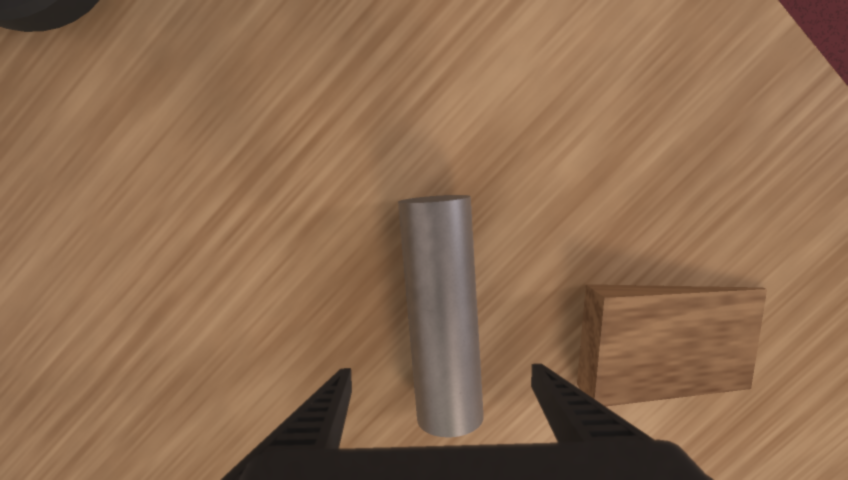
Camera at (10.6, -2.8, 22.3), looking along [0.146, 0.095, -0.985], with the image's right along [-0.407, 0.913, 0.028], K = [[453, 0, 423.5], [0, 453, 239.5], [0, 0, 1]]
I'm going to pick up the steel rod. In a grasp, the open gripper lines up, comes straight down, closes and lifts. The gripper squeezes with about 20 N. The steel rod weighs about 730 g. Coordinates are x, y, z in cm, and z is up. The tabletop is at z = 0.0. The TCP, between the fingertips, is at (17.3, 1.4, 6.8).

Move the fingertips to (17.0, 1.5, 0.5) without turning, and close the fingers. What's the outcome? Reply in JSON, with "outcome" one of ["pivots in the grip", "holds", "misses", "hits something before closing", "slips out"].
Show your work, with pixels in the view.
Open fingertips: (371, 315) and (501, 312)
Their height above the table: 0.5 cm
Way in: clear.
The fingers overlap it by 2.8 cm from their tips.
Width at the pads: 3.3 cm
Once gripped, the pads press on it head-on.
Weight: about 730 g
Center of mass: (442, 312), 0.4 cm horizontally from the middle of where it's gripped
The pads can hold that.
Answer: {"outcome": "holds"}

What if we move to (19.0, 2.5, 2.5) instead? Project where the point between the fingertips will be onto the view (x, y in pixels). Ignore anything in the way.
(441, 371)

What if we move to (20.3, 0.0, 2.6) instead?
(381, 377)

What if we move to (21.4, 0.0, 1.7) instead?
(373, 387)

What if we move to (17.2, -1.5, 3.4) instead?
(376, 313)

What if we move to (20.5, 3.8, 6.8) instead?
(463, 471)

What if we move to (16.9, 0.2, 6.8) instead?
(415, 354)
